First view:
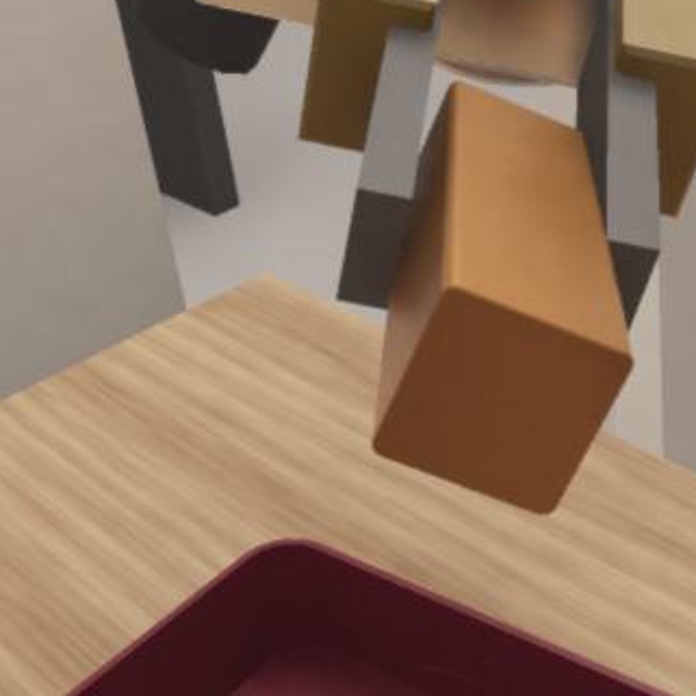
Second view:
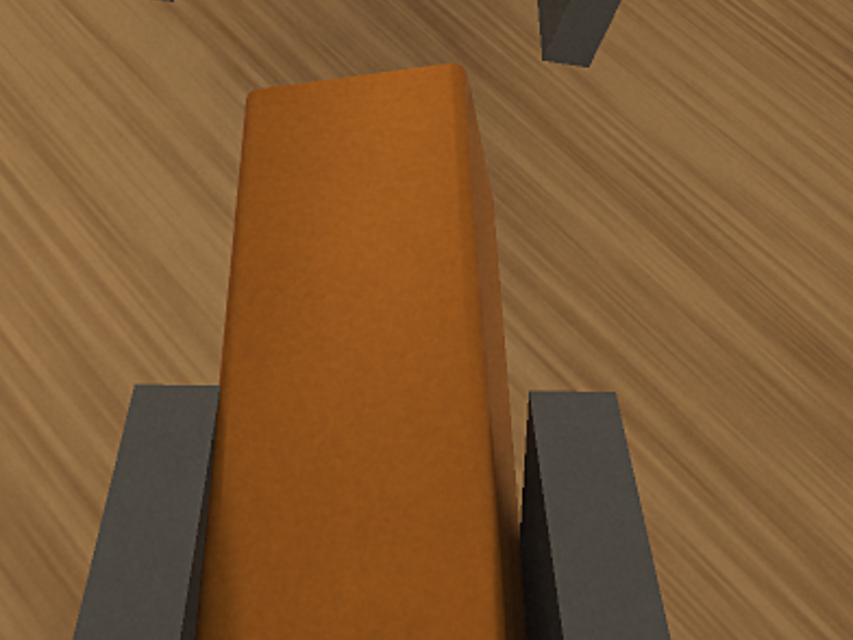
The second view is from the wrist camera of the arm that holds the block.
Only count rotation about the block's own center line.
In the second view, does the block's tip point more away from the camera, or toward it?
away
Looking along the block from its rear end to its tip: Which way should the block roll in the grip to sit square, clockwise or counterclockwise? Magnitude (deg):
clockwise, 11 degrees
